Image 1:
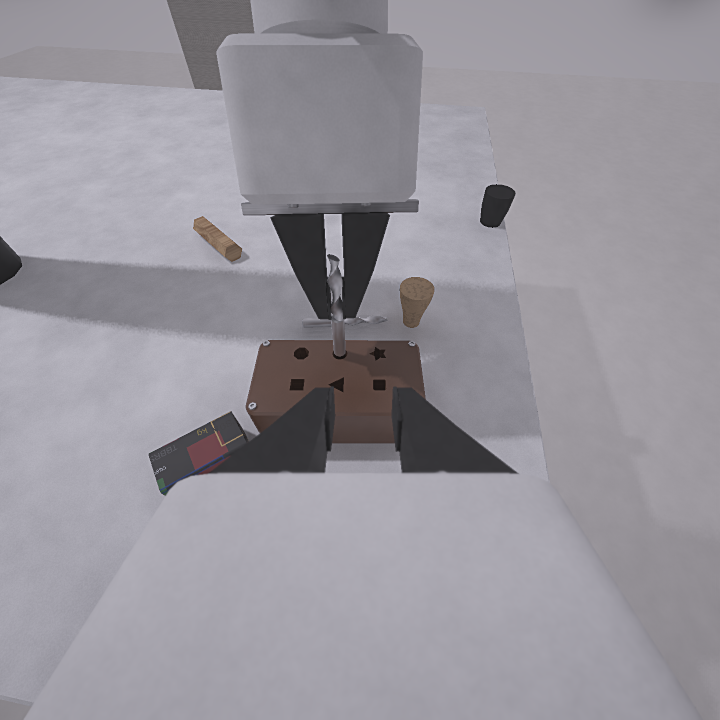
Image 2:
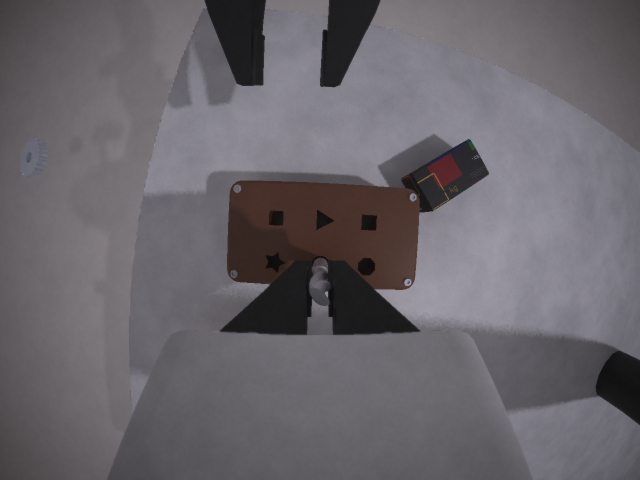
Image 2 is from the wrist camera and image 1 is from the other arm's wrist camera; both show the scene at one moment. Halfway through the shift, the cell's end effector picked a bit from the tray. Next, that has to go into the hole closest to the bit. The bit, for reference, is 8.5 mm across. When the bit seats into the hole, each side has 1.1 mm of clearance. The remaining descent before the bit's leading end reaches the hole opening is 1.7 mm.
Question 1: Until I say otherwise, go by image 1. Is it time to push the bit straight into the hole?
Yes. It's lined up and straight, so push it straight in.
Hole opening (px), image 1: (339, 353)
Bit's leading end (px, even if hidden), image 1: (339, 352)
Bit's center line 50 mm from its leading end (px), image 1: (336, 300)
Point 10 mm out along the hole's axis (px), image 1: (339, 344)
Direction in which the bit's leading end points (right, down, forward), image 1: [-0.01, 0.59, 0.81]
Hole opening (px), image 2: (320, 264)
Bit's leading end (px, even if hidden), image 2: (320, 264)
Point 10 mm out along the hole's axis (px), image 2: (320, 267)
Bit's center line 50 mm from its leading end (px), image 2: (320, 280)
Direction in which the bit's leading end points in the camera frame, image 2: [0.01, -0.05, 1.00]
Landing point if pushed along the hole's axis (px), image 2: (320, 264)
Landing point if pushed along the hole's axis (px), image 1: (339, 353)
